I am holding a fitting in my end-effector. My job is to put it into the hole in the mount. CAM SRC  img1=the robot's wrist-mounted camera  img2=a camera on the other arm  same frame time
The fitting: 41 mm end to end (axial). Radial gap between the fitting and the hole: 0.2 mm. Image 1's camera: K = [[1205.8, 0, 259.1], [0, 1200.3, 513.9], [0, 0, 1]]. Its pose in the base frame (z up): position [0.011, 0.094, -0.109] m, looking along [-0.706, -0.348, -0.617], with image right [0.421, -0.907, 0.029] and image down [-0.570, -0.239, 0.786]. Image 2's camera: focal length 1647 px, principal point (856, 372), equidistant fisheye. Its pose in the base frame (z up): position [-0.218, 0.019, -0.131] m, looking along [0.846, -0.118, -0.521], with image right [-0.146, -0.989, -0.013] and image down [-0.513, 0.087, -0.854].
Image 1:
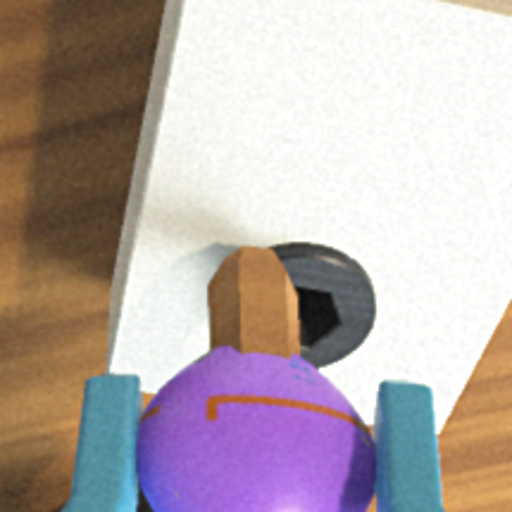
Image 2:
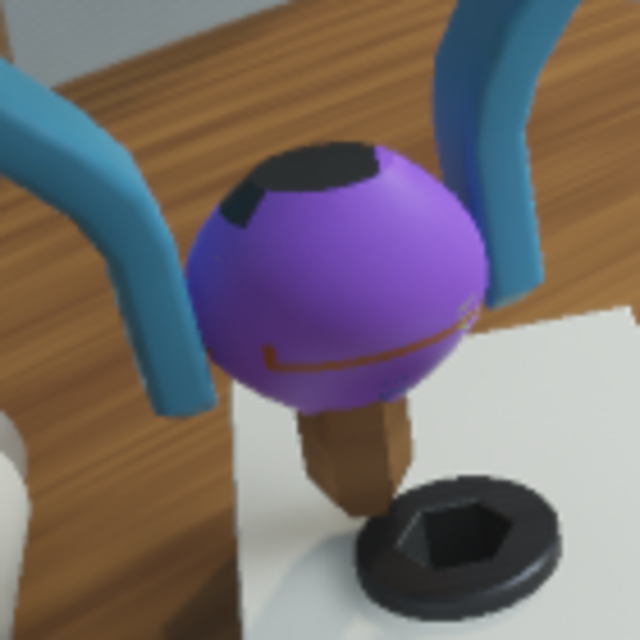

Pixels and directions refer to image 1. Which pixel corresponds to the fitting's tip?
(251, 262)

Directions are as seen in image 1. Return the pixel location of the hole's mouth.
(297, 318)

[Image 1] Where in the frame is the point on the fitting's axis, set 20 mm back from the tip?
(256, 398)

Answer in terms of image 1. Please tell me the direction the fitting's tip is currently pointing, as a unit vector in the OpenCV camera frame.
[-0.03, -0.90, 0.44]

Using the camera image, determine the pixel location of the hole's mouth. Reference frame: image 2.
(455, 533)

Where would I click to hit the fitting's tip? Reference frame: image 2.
(364, 495)

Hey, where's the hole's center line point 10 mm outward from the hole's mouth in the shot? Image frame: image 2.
(440, 450)

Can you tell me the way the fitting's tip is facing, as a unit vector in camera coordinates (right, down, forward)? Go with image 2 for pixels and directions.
[-0.10, 0.74, 0.66]

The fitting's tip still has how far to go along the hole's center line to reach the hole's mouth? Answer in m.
0.001 m

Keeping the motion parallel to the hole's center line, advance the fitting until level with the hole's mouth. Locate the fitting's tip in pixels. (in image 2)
(366, 502)

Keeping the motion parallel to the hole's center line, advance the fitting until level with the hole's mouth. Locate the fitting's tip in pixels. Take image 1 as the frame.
(251, 257)

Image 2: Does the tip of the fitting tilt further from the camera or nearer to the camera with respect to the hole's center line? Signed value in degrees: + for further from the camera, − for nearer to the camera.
+12

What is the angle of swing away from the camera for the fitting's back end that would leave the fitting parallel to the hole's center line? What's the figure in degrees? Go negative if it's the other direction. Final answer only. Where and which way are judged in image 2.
+12

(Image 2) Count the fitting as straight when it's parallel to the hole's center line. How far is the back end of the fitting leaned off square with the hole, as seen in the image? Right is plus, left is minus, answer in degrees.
3°

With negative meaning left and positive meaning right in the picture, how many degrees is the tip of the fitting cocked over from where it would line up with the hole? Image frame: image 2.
-3°

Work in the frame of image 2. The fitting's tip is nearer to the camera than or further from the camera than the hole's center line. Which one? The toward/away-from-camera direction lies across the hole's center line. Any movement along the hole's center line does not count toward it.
Further

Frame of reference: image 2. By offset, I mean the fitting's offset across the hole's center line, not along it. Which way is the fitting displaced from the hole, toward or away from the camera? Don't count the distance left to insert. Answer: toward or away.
away

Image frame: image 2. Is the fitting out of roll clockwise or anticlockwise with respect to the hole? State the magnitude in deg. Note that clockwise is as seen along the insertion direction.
0°
